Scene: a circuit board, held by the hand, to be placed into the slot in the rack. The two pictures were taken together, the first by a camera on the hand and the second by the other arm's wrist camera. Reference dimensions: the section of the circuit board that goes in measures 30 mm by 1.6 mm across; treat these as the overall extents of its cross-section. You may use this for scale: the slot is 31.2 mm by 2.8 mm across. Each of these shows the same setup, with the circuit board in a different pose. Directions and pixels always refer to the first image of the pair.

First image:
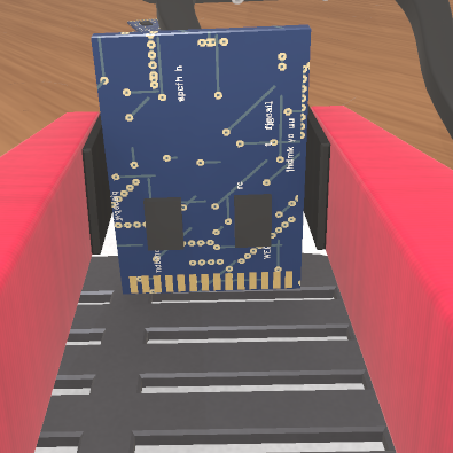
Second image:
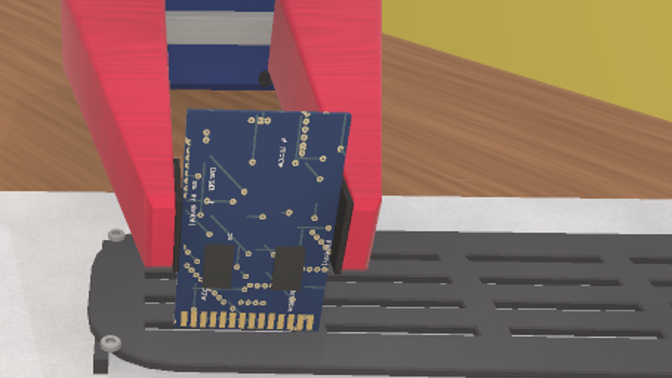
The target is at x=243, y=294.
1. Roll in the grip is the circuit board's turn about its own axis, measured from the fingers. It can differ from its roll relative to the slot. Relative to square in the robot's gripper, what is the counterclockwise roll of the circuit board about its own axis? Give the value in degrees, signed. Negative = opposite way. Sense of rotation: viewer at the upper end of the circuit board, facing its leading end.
0
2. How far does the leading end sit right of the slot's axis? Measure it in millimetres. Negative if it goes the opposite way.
-5
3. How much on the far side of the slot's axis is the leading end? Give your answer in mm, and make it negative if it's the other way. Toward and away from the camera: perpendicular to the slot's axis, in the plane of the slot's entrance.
1
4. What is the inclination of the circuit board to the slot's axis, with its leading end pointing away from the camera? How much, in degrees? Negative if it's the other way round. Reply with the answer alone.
6
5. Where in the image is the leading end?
x=211, y=289

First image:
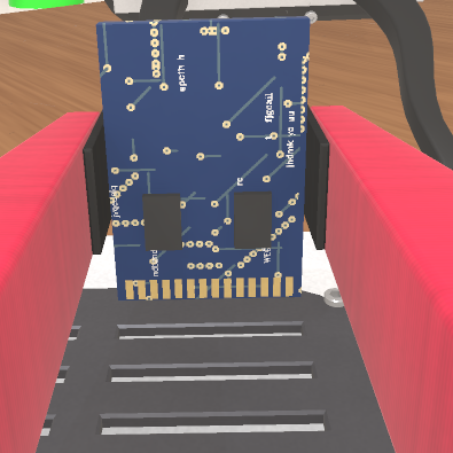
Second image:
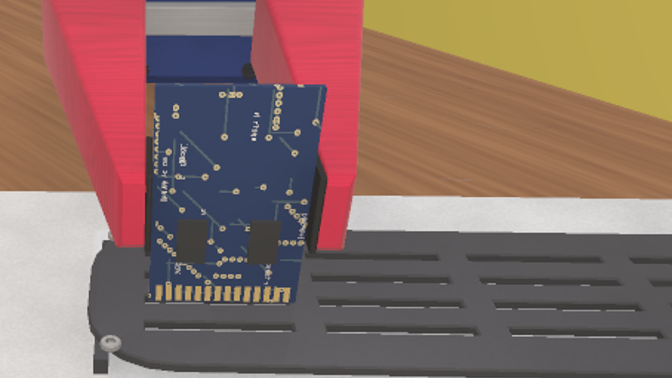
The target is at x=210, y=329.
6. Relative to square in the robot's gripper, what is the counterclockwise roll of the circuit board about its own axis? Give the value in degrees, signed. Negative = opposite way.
0
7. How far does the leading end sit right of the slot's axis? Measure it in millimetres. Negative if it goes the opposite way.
0
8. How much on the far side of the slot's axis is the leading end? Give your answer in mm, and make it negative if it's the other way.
0
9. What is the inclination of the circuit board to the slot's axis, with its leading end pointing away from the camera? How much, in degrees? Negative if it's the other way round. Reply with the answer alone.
0
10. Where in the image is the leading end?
x=209, y=296

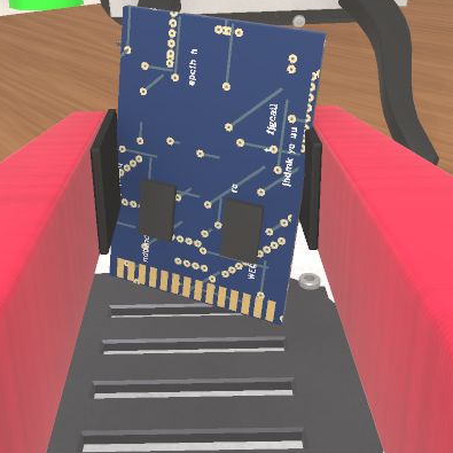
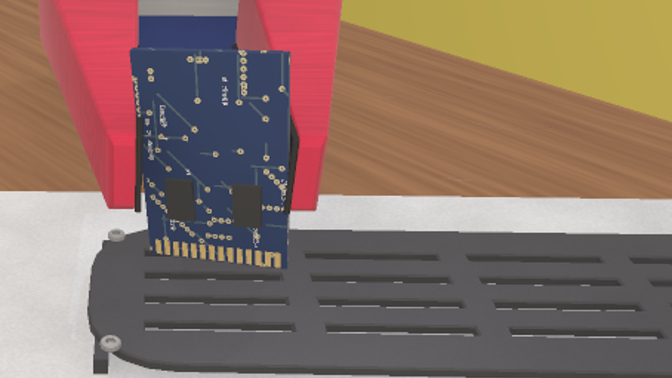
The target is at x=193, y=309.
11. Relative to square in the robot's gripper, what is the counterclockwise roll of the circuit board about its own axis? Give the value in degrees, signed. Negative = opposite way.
-20
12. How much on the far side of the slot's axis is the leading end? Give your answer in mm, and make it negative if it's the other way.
-10
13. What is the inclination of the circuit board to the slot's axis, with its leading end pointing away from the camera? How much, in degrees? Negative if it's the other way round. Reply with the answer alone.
-1
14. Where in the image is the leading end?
x=193, y=297
